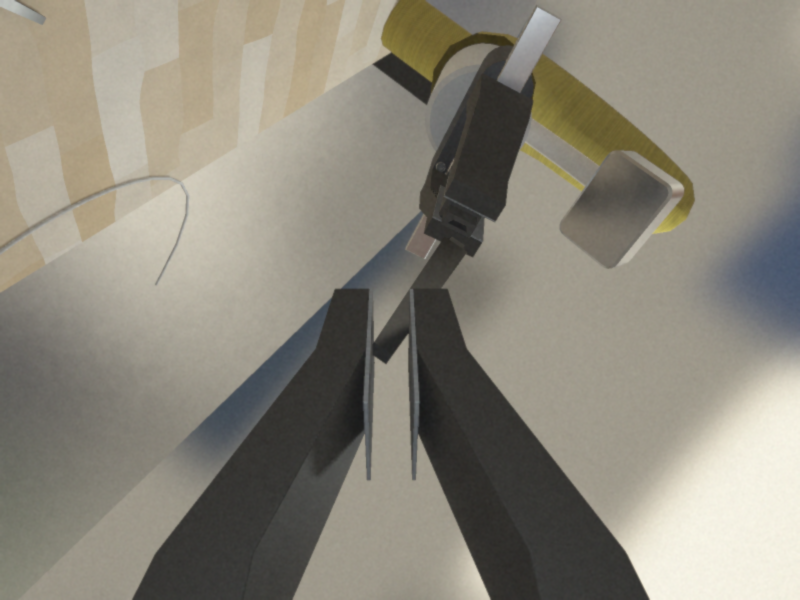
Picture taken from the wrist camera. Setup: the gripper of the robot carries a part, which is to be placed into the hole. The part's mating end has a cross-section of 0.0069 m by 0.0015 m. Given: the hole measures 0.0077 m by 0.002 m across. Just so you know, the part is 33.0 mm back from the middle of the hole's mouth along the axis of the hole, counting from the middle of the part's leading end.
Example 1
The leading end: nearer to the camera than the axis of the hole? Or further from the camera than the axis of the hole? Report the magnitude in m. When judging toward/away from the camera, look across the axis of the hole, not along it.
0.010 m nearer
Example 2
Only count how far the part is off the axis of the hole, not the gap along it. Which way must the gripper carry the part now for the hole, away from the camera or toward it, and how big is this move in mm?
Away from the camera, 10 mm.
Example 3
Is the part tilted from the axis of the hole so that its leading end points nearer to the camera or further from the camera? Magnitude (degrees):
4° further
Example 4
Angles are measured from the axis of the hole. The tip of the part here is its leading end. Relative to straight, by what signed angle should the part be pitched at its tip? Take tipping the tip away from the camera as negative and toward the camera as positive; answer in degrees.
+4°
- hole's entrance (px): (458, 225)
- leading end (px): (456, 242)
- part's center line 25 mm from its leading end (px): (433, 276)
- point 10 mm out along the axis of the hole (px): (456, 238)
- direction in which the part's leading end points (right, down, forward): [0.33, -0.43, 0.84]
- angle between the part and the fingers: 22°
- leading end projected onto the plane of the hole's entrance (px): (463, 200)
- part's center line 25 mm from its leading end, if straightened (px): (450, 285)
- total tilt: 12°
